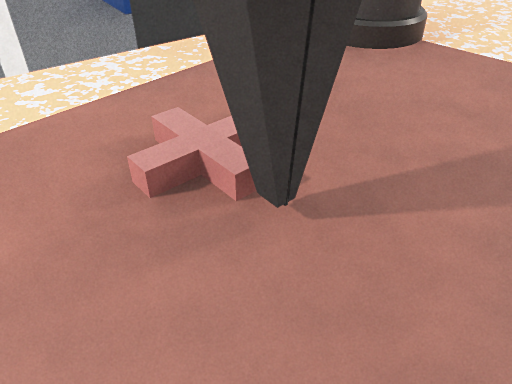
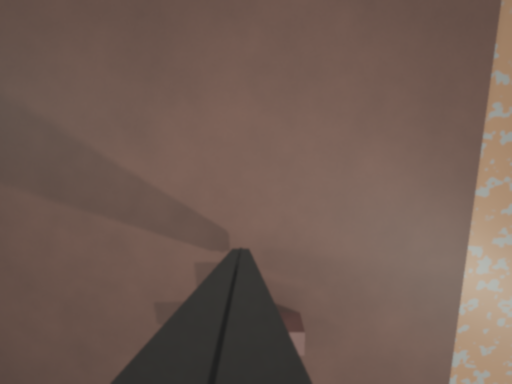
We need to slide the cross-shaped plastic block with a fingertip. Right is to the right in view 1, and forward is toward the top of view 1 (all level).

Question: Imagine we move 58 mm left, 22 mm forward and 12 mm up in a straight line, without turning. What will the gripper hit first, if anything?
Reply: The cross-shaped plastic block
